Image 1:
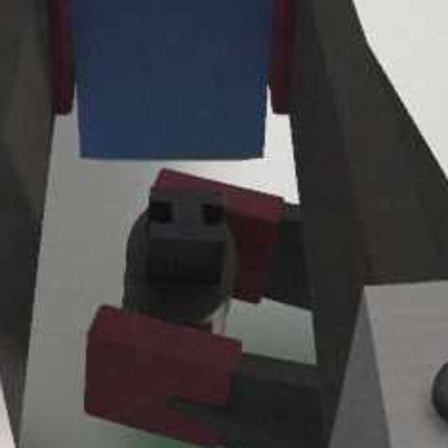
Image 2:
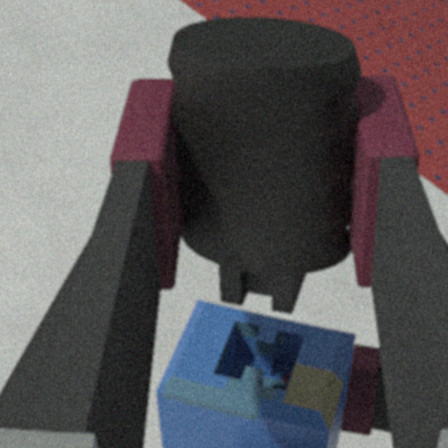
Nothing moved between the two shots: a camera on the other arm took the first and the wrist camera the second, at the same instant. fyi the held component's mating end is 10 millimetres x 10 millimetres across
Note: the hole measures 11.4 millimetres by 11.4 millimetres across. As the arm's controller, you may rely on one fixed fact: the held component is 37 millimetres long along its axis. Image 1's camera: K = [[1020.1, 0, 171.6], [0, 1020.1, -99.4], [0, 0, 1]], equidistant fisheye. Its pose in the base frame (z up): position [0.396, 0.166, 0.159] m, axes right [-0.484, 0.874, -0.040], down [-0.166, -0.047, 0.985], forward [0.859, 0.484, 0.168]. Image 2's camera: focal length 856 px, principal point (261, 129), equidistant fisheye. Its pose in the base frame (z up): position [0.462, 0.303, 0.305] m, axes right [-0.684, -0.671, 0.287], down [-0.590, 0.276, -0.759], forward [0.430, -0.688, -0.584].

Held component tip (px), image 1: (187, 213)
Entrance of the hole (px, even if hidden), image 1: (172, 102)
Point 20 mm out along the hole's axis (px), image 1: (172, 222)
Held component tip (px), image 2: (265, 286)
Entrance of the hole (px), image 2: (259, 354)
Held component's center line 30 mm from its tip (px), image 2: (263, 92)
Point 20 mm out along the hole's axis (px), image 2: (263, 262)
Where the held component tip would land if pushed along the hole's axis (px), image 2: (262, 365)
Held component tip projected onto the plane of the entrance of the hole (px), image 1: (188, 106)
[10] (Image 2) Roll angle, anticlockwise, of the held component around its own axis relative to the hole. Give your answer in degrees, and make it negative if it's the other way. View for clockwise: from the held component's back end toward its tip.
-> 0
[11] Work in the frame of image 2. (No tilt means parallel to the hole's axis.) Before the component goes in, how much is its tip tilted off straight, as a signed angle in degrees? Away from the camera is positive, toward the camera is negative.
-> -6°
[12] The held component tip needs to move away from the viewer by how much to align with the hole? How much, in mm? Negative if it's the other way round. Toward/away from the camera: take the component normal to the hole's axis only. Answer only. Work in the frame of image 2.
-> 2.2
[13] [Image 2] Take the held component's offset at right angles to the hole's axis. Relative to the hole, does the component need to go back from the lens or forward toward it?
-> Back from the lens, 2.2 mm.
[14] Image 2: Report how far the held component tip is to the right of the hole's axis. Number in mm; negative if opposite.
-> 0.5
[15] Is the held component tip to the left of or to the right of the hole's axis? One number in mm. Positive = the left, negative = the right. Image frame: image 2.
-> -0.5
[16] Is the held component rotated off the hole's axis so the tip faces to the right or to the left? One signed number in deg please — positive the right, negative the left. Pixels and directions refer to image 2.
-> 2
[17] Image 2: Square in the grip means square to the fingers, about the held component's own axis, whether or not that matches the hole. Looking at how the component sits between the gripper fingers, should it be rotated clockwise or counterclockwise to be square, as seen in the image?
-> Counterclockwise
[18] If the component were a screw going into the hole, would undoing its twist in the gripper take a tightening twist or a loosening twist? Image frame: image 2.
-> It would take a loosening twist of 15 degrees.
